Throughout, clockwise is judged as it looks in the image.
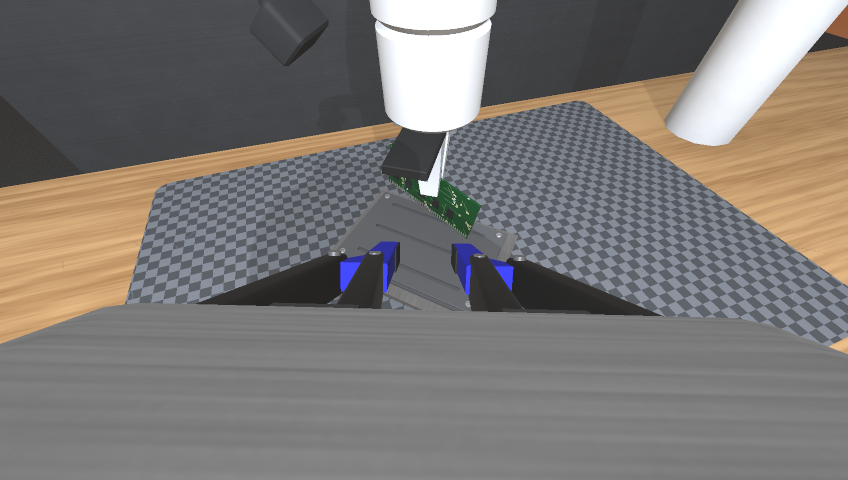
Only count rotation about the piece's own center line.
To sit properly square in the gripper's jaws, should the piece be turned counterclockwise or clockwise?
Counterclockwise
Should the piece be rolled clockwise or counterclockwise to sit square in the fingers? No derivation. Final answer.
Counterclockwise
